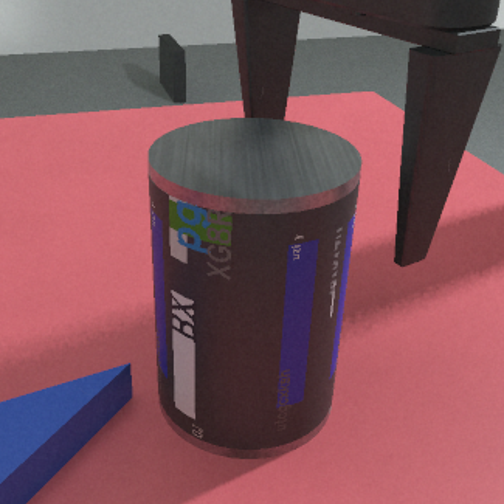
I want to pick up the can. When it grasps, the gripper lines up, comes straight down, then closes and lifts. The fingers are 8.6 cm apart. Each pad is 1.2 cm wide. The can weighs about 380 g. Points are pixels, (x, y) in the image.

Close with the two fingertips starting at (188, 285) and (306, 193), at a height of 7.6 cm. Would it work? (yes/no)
yes
